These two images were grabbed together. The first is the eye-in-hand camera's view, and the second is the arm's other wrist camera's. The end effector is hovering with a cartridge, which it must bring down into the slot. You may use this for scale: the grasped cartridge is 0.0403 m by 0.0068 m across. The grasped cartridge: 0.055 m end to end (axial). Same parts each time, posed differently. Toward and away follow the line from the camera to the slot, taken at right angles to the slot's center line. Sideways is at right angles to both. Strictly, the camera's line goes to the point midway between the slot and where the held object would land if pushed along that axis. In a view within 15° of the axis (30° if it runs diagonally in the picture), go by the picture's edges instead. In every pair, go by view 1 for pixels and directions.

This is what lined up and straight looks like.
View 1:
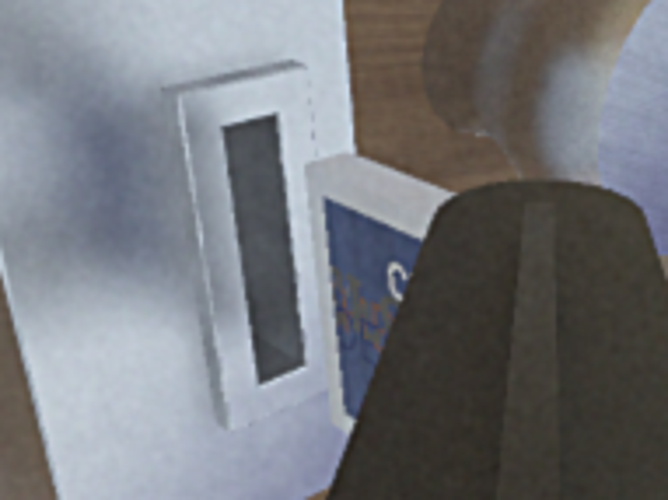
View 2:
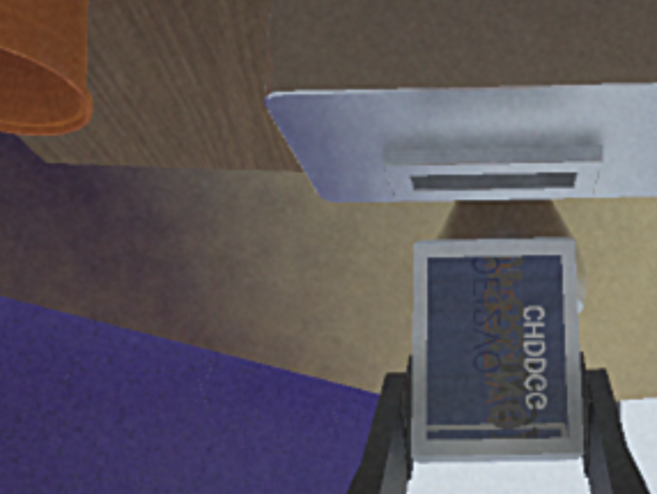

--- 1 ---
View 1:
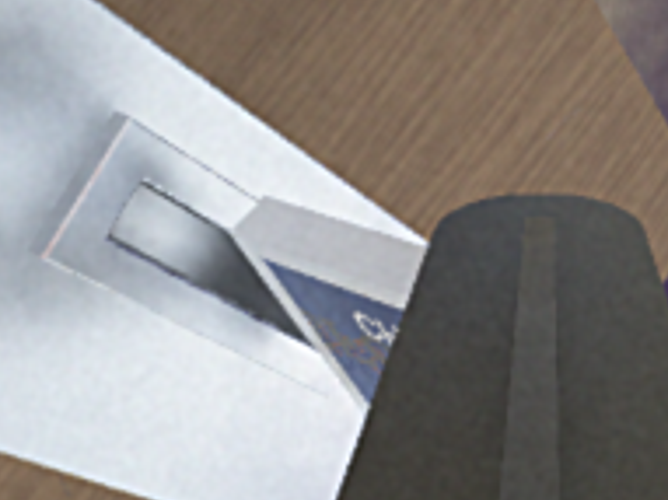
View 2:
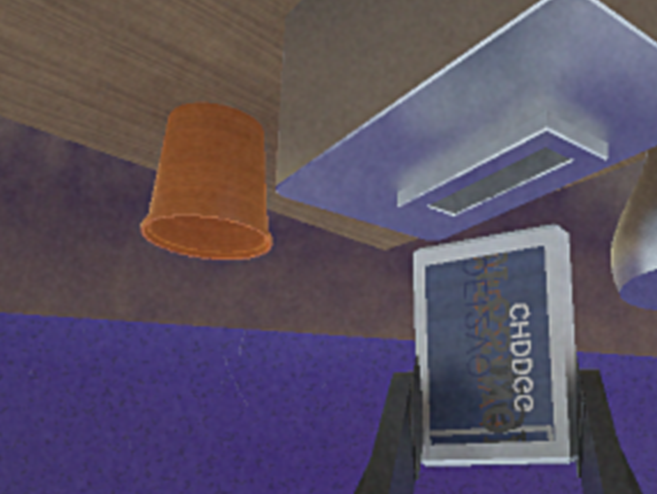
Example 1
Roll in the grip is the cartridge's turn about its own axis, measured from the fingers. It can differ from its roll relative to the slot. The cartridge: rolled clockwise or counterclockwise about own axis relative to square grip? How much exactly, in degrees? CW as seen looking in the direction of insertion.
counterclockwise, 27.0°

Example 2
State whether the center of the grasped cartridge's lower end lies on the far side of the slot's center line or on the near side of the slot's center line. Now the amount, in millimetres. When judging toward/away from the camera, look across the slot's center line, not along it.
far side, 3.5 mm

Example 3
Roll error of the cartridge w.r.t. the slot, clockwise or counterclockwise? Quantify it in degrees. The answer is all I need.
clockwise, 18.8°

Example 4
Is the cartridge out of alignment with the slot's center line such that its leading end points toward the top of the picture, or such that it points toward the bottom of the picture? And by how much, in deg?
down, 5.5°
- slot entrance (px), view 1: (242, 275)
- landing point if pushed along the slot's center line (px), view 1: (260, 282)
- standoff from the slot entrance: 13.1 mm

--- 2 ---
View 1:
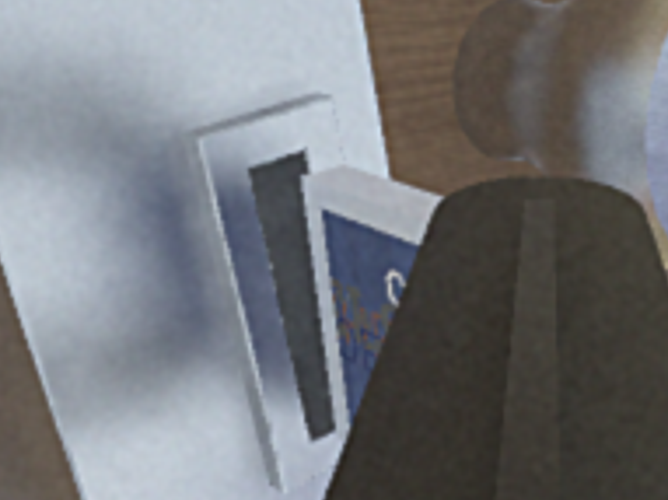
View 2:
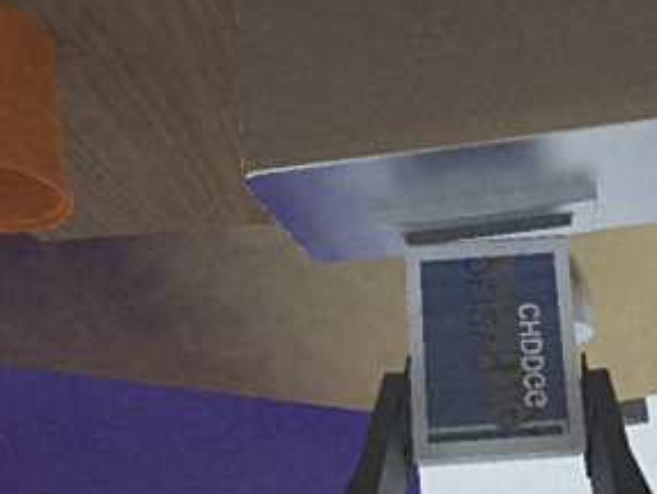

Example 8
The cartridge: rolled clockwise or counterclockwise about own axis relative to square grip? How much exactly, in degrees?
0.0°

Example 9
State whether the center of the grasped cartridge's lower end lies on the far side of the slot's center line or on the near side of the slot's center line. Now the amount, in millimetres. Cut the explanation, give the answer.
far side, 2.6 mm

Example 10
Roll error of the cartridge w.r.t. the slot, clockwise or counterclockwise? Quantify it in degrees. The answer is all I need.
clockwise, 2.8°

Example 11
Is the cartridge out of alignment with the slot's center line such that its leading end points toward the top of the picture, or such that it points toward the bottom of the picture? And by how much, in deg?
up, 2.0°

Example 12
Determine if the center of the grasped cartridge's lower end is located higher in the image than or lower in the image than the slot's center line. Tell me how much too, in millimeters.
higher, 1.2 mm
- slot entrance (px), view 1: (308, 302)
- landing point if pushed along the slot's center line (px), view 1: (325, 300)
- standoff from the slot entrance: 2.3 mm
